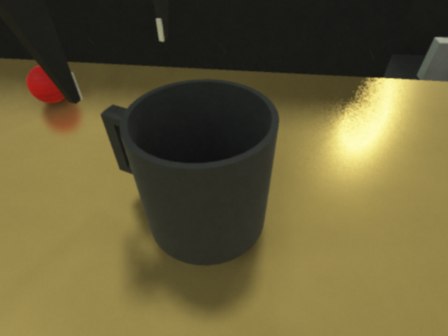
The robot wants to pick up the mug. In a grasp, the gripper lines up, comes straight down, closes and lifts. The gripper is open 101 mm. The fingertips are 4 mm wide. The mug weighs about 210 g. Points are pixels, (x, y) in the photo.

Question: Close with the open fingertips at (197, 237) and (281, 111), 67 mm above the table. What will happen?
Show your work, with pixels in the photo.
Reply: Way in: clear.
The fingers overlap it by 14 mm from their tips.
They only catch its edge, so the first finger pushes it aside.
Answer: A finger catches its edge, and pushes it aside.
